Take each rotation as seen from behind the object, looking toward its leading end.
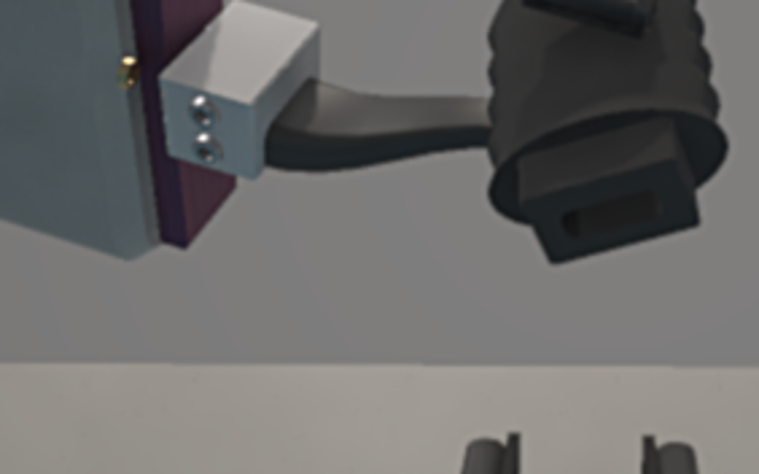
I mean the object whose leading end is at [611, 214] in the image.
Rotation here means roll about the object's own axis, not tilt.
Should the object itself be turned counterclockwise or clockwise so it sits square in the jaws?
Counterclockwise
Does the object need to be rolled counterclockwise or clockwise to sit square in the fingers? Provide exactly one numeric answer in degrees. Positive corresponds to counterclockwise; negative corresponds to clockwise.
24
